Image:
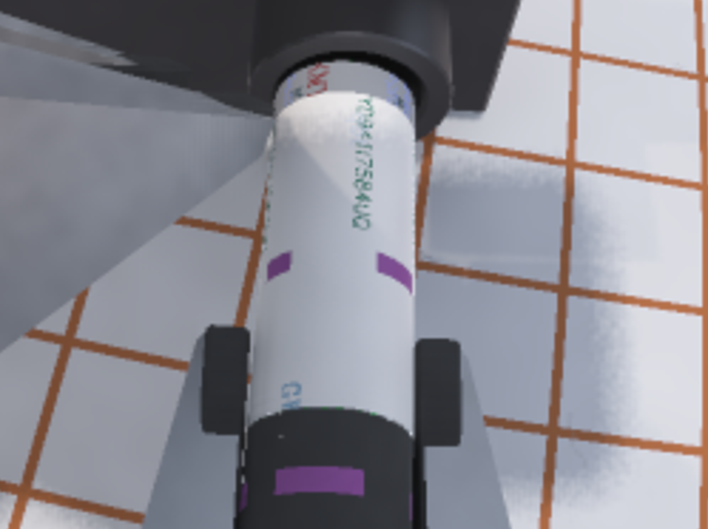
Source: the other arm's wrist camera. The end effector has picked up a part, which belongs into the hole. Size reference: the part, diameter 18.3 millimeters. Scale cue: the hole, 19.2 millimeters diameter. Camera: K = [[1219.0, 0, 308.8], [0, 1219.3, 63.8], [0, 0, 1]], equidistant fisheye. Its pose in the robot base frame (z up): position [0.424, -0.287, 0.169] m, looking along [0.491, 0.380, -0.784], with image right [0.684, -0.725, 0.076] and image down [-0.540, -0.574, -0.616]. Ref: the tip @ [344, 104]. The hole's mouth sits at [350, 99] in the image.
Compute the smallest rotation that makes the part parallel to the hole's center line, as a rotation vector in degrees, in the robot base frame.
[1, -1, 1]
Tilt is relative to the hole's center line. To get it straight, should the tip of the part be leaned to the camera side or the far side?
Lean it 1.7° to the camera side.
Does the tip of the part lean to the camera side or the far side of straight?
It leans to the far side, by 1.7°.
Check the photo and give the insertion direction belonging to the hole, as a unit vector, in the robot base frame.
[0.75, 0.66, 0.00]
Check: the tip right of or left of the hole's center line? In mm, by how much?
left, 0.7 mm
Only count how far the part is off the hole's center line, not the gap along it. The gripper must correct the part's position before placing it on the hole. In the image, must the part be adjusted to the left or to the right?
To the right
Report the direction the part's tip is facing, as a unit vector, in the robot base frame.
[0.76, 0.65, -0.03]
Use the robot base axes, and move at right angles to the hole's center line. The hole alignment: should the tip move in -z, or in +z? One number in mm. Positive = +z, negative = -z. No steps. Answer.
-0.7
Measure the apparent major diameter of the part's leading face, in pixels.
139 px
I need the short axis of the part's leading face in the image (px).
86 px
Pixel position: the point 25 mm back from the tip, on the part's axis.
[337, 269]
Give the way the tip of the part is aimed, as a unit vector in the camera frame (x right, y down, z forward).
[0.05, -0.76, 0.64]
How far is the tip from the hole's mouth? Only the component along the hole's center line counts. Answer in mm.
1.3 mm
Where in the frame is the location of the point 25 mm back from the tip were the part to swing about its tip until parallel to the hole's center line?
[340, 272]
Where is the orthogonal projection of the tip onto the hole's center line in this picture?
[349, 107]
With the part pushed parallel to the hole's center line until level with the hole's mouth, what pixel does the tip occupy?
[344, 96]
